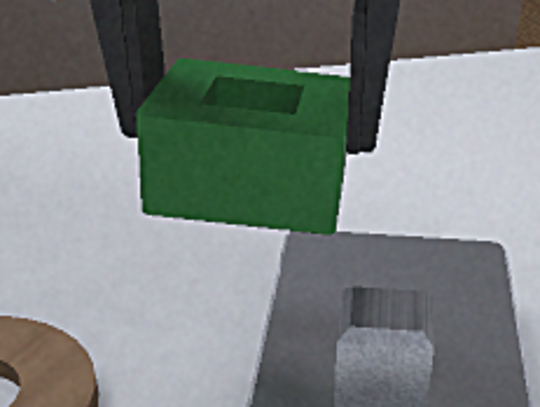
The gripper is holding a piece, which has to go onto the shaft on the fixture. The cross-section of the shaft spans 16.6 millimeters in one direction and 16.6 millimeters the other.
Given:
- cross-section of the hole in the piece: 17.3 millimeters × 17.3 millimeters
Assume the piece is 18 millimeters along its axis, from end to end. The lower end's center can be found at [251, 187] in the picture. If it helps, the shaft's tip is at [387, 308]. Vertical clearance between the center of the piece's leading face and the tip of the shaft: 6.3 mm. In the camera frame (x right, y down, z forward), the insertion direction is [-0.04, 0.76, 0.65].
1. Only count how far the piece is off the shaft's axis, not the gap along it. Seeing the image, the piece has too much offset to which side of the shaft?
The left
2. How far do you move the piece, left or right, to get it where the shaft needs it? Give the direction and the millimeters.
25.9 mm right
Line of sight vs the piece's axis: 67°
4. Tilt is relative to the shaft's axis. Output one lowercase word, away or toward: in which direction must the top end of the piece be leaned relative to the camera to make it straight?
toward
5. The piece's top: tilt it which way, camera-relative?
Toward the camera.
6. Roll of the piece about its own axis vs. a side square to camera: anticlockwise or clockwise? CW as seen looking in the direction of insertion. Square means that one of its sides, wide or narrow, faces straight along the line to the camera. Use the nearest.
Clockwise
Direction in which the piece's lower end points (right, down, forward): [-0.09, 0.79, 0.60]
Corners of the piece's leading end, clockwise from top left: [180, 145], [346, 163], [335, 236], [139, 215]
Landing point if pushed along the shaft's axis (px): [252, 215]
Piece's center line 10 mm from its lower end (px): [253, 137]
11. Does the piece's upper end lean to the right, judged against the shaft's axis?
Yes
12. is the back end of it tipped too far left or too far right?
right
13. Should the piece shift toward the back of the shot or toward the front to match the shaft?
Toward the front
